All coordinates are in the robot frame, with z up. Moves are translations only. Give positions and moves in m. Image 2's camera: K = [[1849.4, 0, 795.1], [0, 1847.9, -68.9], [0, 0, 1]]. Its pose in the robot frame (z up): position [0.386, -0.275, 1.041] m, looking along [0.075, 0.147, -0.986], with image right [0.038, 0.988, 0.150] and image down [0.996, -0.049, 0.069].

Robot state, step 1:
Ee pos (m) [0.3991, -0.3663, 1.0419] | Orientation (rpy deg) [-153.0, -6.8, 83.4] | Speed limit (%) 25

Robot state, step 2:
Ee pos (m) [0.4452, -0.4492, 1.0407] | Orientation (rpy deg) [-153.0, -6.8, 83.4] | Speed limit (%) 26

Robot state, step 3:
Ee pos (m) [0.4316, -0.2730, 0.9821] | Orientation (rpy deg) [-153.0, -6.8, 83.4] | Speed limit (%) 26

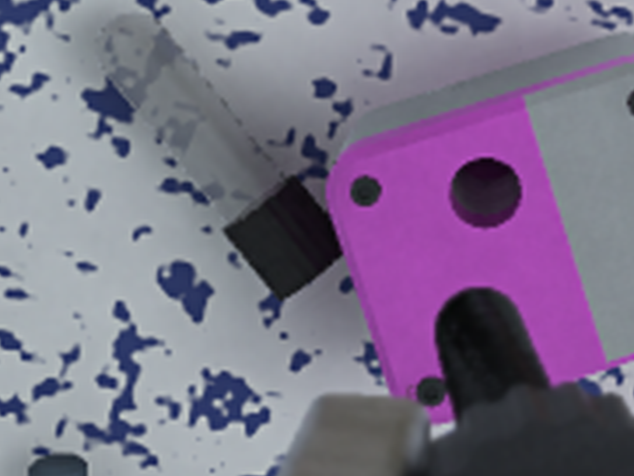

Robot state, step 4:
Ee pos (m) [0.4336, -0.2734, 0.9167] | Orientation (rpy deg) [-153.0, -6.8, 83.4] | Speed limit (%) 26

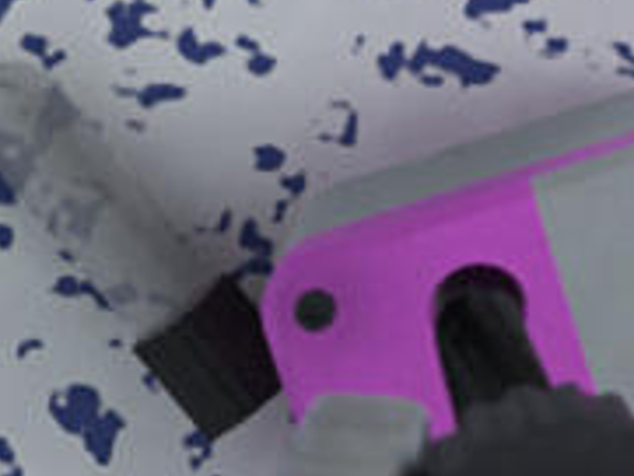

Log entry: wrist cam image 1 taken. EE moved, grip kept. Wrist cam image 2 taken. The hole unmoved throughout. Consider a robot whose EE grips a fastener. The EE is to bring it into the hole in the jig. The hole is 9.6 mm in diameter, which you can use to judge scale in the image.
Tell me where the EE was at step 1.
[0.3991, -0.3663, 1.0419]

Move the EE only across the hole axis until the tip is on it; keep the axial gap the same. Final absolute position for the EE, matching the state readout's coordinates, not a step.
[0.4366, -0.2737, 0.9167]

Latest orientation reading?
[-153.0, -6.8, 83.4]
